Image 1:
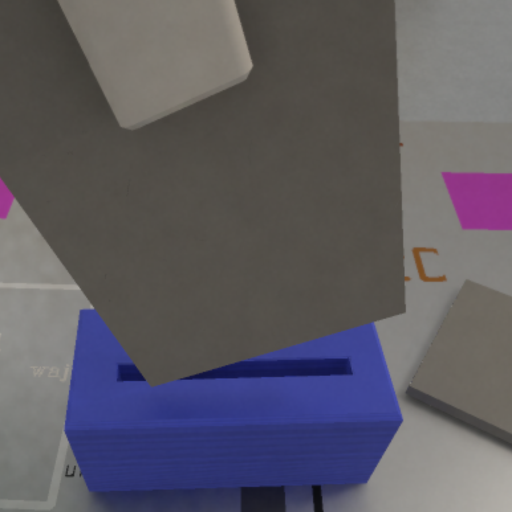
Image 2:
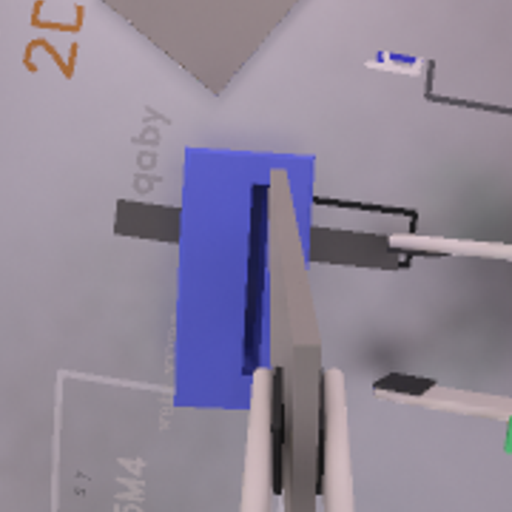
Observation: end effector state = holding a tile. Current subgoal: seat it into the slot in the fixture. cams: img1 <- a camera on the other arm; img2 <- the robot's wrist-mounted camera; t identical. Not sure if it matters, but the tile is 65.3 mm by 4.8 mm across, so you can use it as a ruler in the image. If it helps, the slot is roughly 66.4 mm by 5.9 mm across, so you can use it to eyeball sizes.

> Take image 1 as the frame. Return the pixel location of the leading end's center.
(270, 345)

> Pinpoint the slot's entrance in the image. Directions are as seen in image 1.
(234, 368)

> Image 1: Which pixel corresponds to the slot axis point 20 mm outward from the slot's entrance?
(238, 321)

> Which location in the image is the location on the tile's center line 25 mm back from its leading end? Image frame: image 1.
(245, 275)

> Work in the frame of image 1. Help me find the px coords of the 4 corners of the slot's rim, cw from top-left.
(117, 363), (349, 357), (353, 373), (116, 380)

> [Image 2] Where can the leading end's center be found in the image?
(277, 268)

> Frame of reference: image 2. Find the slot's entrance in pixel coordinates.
(255, 282)

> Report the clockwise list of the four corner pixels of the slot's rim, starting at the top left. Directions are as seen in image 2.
(252, 183), (270, 185), (259, 376), (242, 375)

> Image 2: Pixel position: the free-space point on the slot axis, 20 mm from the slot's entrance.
(258, 294)

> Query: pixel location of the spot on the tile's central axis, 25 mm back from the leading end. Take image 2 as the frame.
(282, 309)

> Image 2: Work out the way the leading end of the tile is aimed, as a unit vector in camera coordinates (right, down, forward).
[-0.10, -0.29, 0.95]

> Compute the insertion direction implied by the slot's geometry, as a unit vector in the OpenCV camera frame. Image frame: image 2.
[-0.14, 0.03, 0.99]

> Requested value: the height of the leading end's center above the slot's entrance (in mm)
17

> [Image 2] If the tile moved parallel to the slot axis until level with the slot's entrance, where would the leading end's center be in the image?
(273, 260)

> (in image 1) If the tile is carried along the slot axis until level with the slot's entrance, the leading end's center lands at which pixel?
(264, 383)

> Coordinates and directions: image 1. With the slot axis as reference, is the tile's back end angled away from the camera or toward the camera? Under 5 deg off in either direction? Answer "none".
none

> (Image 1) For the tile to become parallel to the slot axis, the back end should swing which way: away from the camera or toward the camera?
Away

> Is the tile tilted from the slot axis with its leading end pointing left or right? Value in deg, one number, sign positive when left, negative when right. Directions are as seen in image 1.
-18

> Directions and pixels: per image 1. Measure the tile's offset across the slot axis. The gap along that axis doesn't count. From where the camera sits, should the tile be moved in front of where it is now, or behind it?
behind

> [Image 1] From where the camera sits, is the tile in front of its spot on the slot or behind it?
in front

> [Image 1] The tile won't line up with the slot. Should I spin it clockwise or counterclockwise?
Spin it 5° clockwise.

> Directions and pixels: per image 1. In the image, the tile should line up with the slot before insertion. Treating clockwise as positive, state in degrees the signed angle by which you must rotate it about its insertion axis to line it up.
+5°

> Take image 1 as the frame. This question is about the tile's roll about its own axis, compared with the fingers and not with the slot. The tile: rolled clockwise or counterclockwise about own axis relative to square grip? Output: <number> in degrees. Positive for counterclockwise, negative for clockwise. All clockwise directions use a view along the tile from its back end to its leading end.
0

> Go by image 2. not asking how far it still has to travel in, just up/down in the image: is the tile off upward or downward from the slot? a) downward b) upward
b

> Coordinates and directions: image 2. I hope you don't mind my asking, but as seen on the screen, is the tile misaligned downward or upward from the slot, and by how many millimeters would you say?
Upward, 8 mm
